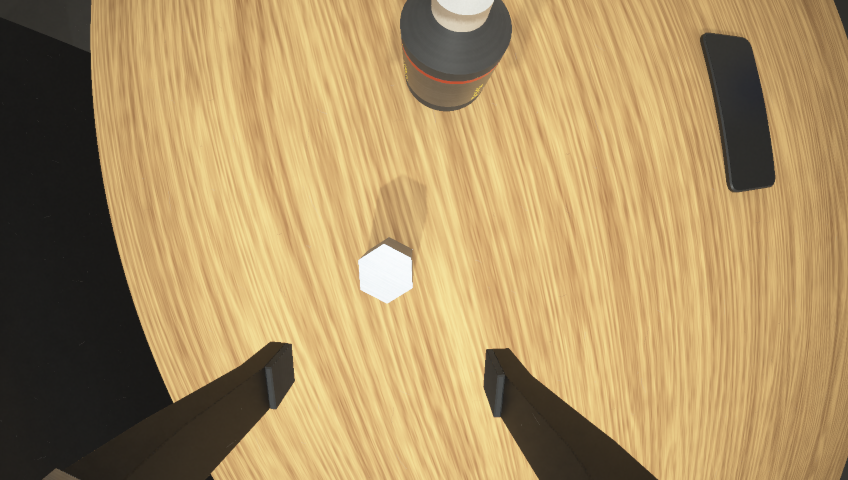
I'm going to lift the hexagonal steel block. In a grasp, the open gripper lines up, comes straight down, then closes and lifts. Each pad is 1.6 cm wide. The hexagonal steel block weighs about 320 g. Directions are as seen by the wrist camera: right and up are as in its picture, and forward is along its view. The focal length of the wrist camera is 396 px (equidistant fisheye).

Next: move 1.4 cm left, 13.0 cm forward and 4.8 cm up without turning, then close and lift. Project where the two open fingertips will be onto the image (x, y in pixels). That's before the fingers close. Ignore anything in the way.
[333, 235] and [435, 237]

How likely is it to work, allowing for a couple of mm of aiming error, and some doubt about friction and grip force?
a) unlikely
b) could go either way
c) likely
a

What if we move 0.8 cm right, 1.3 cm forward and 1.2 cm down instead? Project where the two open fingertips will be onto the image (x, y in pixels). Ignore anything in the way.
[323, 381] and [497, 384]

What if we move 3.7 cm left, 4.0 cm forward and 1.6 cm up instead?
[247, 299] and [390, 306]

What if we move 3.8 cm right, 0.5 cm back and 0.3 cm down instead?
[395, 379] and [585, 373]

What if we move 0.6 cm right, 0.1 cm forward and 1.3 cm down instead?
[311, 394] and [498, 398]
